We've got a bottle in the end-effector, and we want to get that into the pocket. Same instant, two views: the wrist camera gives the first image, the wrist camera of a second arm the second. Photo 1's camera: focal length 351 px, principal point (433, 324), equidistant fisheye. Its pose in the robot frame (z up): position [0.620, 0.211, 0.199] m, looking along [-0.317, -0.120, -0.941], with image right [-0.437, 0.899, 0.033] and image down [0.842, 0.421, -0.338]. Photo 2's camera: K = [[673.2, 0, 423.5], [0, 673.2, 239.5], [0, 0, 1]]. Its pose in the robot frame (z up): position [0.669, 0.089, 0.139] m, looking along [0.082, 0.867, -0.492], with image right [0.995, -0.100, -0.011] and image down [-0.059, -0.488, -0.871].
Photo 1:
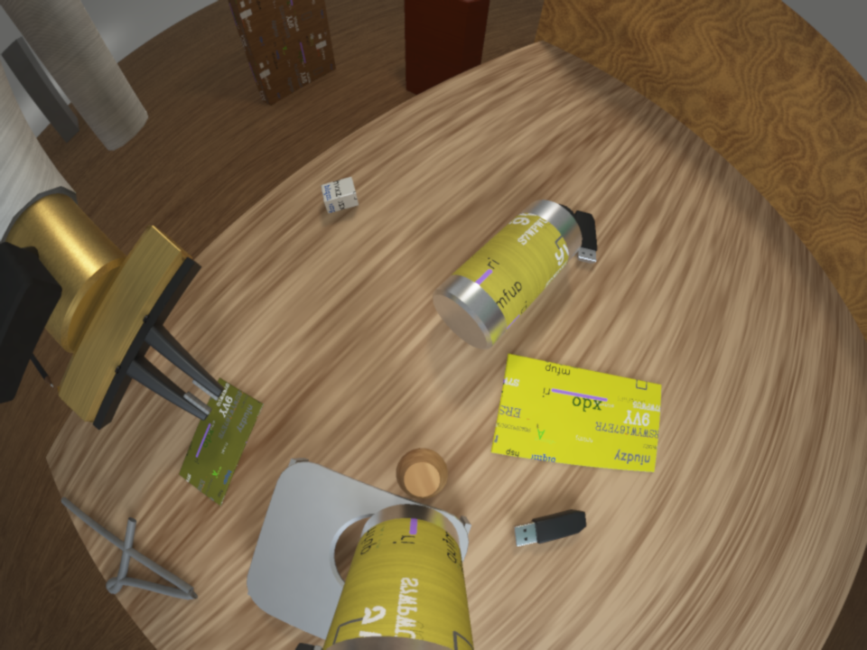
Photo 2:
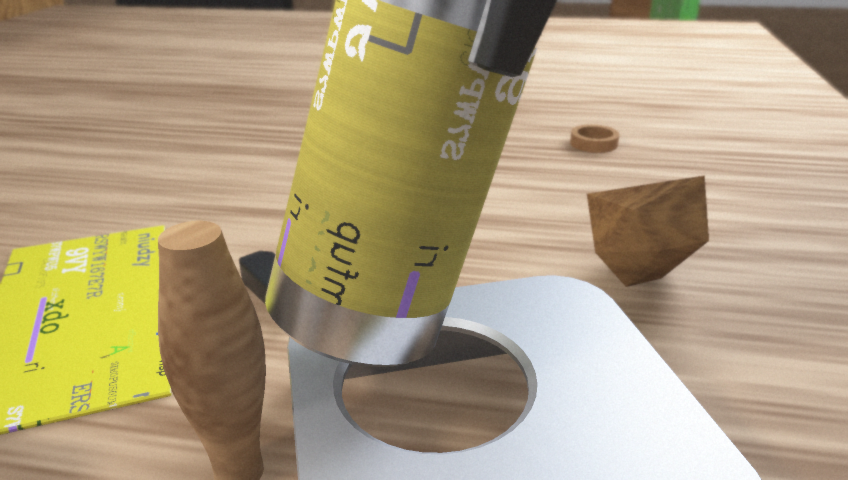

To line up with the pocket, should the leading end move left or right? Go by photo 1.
Left

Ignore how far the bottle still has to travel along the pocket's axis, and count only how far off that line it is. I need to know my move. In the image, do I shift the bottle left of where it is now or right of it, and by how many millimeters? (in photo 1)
Left of it, 11.3 mm

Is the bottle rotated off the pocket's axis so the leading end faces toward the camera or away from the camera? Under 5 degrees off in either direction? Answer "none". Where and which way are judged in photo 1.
Toward

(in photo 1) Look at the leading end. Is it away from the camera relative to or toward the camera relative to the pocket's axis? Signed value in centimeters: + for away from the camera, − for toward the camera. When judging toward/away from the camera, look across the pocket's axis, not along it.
-1.81

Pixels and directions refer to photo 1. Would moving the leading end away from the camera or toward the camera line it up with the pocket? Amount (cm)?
Away, 1.81 cm

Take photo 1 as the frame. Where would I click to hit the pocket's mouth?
(380, 561)

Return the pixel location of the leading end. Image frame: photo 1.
(410, 542)

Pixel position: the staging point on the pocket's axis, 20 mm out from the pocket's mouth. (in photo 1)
(374, 574)

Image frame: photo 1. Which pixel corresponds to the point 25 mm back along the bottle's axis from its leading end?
(407, 576)

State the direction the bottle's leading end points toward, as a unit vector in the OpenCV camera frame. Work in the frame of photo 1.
[-0.01, 0.01, 1.00]

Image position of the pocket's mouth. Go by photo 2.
(434, 376)

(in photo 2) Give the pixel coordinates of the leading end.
(351, 321)

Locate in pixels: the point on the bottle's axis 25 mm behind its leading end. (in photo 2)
(377, 230)

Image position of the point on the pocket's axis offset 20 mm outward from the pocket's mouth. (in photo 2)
(434, 311)

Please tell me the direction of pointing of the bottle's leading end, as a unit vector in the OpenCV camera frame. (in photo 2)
[-0.29, 0.90, 0.33]

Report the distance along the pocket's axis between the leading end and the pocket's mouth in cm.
1.37 cm

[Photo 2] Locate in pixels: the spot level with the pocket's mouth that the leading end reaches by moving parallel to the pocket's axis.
(354, 363)

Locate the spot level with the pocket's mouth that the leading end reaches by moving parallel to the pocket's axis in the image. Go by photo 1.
(411, 534)

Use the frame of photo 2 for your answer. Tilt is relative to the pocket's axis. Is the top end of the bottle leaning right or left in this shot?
Right.

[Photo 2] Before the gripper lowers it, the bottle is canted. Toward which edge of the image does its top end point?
Right
